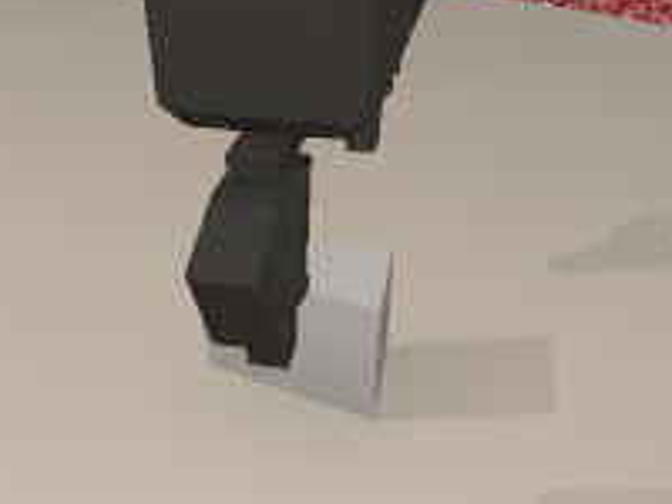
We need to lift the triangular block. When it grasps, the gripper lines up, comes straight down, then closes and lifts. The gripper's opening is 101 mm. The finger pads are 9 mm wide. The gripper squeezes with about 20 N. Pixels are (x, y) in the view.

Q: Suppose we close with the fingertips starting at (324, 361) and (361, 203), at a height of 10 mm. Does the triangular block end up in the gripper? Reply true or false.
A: false
